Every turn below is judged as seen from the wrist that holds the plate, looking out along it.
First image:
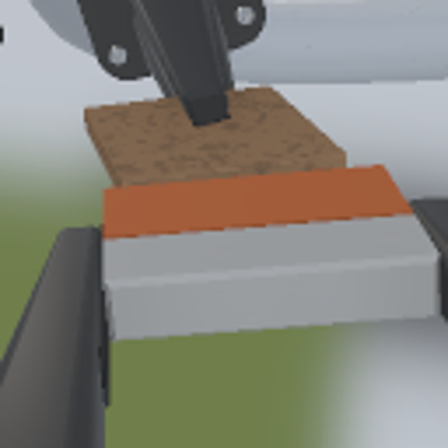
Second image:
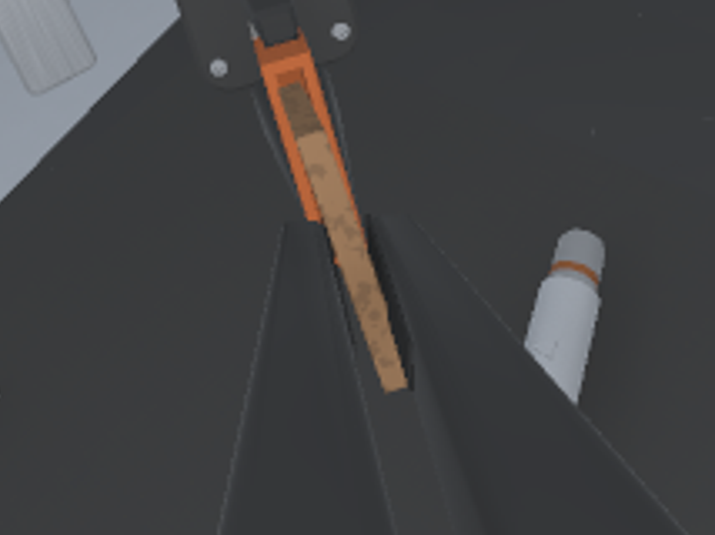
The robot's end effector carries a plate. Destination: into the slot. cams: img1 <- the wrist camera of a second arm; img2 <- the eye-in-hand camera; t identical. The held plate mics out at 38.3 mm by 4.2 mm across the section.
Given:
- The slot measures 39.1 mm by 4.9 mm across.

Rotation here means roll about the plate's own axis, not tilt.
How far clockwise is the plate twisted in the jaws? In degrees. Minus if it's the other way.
-15
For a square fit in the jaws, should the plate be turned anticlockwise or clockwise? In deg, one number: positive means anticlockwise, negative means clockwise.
-15
